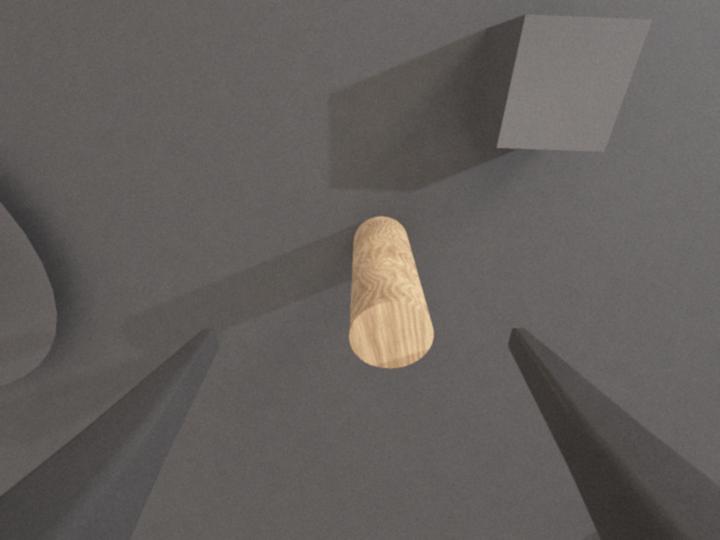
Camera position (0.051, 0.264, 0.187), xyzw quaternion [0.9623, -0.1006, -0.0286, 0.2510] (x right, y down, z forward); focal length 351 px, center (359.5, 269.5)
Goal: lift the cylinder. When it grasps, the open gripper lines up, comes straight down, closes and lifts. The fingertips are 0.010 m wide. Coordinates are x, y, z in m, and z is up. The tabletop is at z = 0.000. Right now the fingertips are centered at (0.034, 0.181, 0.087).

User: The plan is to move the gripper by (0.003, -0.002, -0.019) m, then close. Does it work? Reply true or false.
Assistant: true

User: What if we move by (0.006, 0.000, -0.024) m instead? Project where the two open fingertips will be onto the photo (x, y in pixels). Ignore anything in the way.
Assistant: (249, 299) and (502, 298)

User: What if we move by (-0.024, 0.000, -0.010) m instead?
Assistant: (169, 331) and (438, 330)
